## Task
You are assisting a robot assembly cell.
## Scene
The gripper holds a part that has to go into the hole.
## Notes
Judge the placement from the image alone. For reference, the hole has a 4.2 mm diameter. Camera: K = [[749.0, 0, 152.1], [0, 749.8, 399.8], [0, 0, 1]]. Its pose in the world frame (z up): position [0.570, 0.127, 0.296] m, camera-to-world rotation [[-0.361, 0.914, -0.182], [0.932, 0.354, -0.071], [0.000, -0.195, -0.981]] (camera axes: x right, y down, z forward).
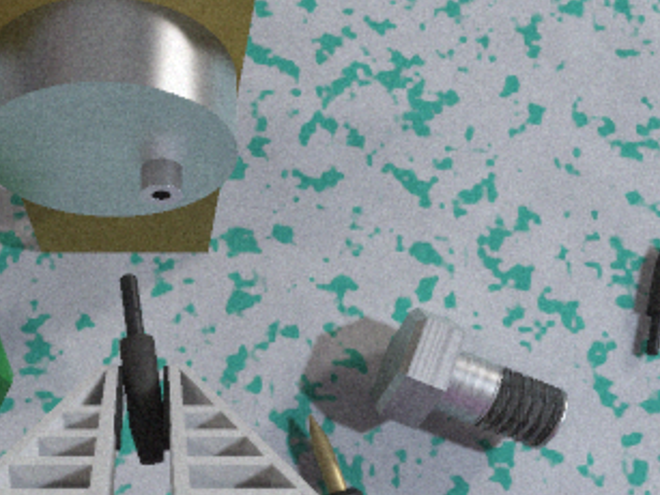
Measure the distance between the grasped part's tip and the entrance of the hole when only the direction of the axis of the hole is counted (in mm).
19.1
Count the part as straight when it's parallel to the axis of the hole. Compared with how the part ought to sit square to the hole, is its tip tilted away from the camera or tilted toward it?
Away from the camera
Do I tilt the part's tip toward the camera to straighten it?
Yes.
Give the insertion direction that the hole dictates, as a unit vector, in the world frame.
[-0.93, -0.36, 0.00]
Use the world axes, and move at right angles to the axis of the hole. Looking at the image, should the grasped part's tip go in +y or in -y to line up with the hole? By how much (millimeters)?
6.4 mm +y
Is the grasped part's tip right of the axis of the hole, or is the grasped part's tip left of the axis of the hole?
Left
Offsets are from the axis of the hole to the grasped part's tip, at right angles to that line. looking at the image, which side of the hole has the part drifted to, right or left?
left
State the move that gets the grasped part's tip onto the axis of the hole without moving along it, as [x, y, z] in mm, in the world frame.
[-2.5, 6.4, -2.9]
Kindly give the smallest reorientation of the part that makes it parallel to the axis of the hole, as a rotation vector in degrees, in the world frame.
[-2, 6, -7]
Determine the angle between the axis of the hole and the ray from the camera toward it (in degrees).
63
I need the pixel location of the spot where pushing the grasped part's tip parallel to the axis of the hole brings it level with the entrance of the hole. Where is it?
(128, 188)
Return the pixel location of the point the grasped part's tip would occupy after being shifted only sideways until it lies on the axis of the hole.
(161, 281)
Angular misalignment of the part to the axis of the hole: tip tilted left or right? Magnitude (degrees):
7 deg left
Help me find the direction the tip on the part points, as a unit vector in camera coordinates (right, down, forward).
[-0.13, -0.95, 0.30]
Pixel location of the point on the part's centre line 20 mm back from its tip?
(140, 369)
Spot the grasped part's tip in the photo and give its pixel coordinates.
(127, 276)
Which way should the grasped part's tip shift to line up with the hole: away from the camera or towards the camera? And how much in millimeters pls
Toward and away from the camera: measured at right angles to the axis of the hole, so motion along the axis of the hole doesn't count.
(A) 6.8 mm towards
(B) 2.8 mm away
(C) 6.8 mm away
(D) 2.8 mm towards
B
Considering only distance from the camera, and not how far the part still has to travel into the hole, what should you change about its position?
Move it farther from the camera
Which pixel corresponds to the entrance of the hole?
(161, 195)
